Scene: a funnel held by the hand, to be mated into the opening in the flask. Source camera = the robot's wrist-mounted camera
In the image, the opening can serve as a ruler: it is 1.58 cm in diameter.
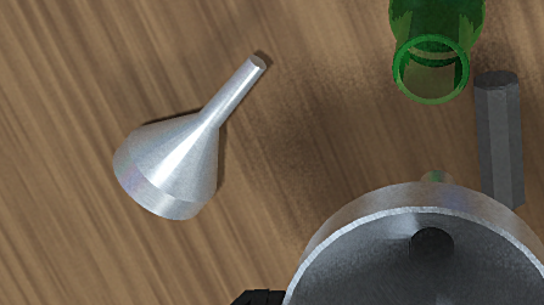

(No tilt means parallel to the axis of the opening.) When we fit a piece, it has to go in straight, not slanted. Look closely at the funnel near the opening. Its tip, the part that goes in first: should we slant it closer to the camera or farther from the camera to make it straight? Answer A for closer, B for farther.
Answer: A
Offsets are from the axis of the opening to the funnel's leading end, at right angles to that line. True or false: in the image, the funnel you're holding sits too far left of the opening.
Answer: False
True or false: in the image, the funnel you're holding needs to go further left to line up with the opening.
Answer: True
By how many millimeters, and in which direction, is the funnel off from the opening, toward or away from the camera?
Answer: 2.8 mm toward the camera
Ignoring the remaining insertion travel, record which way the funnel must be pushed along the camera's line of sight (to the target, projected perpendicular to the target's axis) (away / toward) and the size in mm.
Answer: Away, 2.8 mm
